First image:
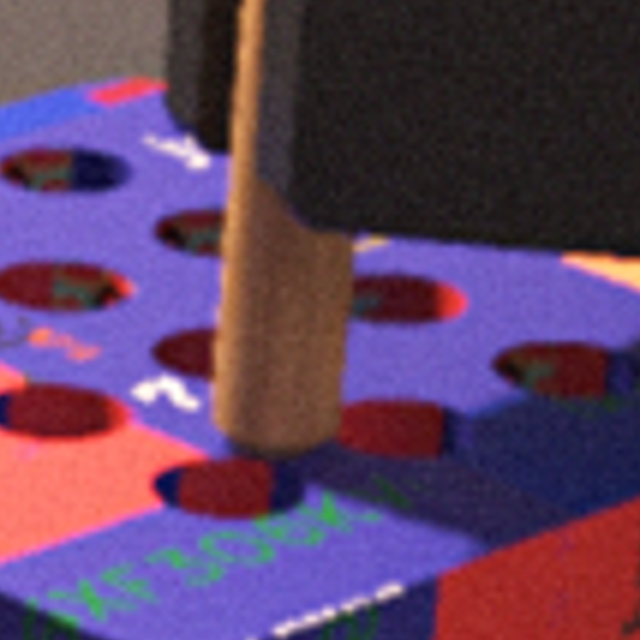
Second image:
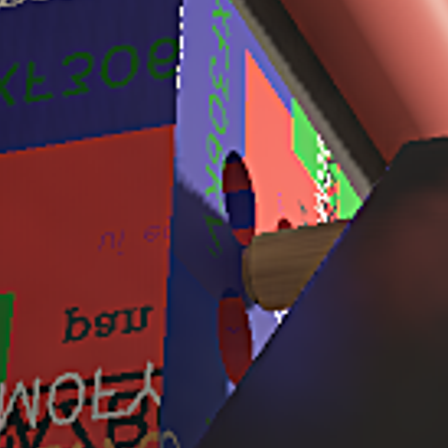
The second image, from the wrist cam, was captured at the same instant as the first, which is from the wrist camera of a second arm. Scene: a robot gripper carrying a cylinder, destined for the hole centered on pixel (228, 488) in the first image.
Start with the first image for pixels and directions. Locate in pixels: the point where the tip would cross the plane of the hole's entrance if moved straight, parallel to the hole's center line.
(273, 443)

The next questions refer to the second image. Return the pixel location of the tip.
(251, 274)

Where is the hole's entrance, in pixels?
(240, 198)

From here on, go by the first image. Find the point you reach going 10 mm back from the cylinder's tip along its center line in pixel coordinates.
(289, 262)

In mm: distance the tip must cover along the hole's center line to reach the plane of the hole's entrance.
0.2 mm

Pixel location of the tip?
(273, 440)

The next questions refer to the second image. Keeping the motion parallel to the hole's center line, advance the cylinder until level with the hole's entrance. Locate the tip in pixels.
(249, 275)

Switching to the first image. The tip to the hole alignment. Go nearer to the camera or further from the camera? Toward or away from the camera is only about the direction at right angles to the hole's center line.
Nearer

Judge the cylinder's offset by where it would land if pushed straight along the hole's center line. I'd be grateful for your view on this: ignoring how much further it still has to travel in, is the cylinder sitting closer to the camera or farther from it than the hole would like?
farther
